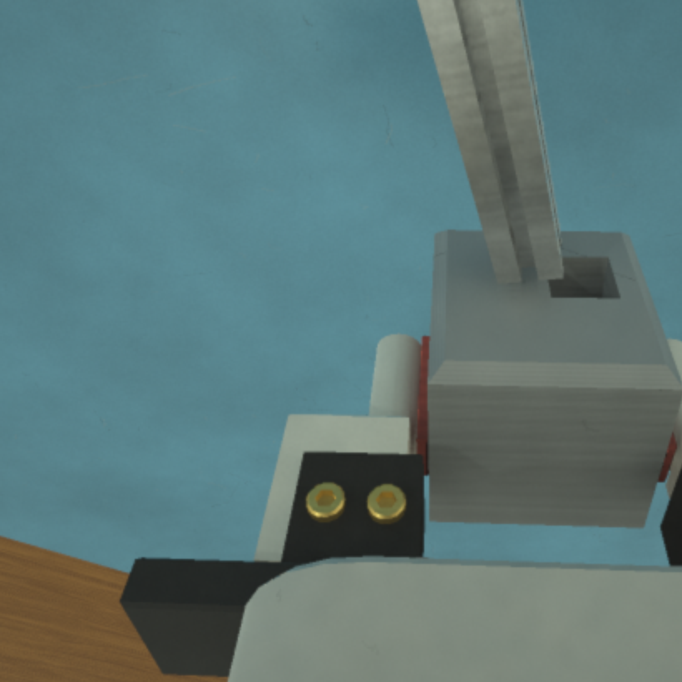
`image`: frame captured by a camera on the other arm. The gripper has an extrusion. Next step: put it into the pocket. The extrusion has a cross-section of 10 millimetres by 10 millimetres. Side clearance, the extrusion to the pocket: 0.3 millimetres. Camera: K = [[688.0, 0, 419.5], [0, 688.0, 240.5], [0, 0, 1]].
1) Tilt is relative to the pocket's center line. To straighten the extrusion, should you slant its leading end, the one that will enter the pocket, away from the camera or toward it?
toward
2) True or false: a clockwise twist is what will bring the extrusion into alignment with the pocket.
False
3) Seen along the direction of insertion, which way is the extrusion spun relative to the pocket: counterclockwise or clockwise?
It's spun clockwise.
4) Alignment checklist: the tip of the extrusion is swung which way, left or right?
right
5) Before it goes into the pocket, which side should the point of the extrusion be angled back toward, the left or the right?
It should be angled back toward the left.
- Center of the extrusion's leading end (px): [529, 256]
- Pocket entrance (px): [580, 276]
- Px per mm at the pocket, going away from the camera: 3.8
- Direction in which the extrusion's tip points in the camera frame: [0.25, 0.66, 0.71]
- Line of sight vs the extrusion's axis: 41°
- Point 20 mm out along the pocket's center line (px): [597, 166]
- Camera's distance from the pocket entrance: 11.3 cm
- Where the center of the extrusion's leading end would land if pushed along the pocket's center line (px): [528, 273]
